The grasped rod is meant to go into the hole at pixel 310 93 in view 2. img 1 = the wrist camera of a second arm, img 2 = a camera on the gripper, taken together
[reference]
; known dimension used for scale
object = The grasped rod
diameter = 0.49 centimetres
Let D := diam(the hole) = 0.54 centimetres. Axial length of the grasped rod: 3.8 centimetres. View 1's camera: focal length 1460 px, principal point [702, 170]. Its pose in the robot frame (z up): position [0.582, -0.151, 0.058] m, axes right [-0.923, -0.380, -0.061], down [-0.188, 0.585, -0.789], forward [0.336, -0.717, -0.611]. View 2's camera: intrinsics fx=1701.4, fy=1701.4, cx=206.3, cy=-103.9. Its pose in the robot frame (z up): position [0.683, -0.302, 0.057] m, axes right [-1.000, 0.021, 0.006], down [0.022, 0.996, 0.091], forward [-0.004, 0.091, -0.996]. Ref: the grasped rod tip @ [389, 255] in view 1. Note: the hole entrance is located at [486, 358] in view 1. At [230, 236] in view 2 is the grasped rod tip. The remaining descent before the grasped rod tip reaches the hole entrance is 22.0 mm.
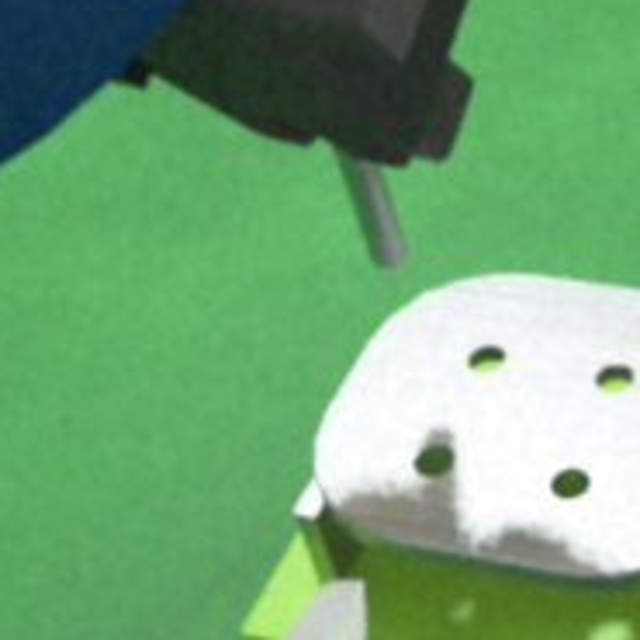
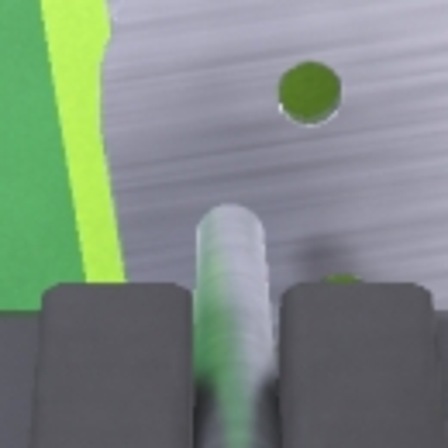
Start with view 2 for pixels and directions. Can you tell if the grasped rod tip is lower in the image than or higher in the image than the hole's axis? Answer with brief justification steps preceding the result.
Tip at [230, 236], hole at [310, 93]
Gap along the axis ≈ 22.0 mm
Pushed straight in, it lands at [225, 162]
Its miss has a component of 68.8 px toward the bottom of the picture
Scale that way ≈ 11.41 px/mm
Offset = 68.8 / 11.41 = 6.0 mm
So: lower
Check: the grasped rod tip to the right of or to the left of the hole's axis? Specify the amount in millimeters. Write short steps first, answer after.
Tip at [230, 236], hole at [310, 93]
Gap along the axis ≈ 22.0 mm
Pushed straight in, it lands at [225, 162]
Its miss has a component of 84.8 px left
Scale that way ≈ 11.6 px/mm
Offset = 84.8 / 11.6 = 7.3 mm
So: 7.3 mm left
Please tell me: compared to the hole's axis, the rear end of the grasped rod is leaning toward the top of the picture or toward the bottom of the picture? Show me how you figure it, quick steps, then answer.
Tip at [230, 236]
30 mm back along its center line: [237, 431]
If it were straight, that would be at [240, 392]
The difference has a component of 39.4 px toward the bottom of the picture
At about 17.31 px/mm, that's 39.4 / 17.31 = 2.3 mm
Its rear end leans asin(2.3 / 30) = 4° that way, so its tip points toward the top of the picture
So: down
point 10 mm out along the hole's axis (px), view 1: [475, 306]
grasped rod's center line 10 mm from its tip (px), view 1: [370, 199]
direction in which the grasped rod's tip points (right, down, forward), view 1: [0.10, 0.74, 0.66]
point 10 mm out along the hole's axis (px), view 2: [318, 119]
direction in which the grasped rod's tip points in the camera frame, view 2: [0.00, -0.17, 0.99]
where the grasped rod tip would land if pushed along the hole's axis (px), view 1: [420, 374]
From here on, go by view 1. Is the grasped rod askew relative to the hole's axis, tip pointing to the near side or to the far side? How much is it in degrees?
3° to the far side
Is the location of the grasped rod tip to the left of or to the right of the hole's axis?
left
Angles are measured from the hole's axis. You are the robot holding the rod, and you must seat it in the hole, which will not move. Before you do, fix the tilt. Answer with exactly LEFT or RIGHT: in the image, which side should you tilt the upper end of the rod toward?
RIGHT
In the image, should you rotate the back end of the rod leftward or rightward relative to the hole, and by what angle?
Rightward, 3°
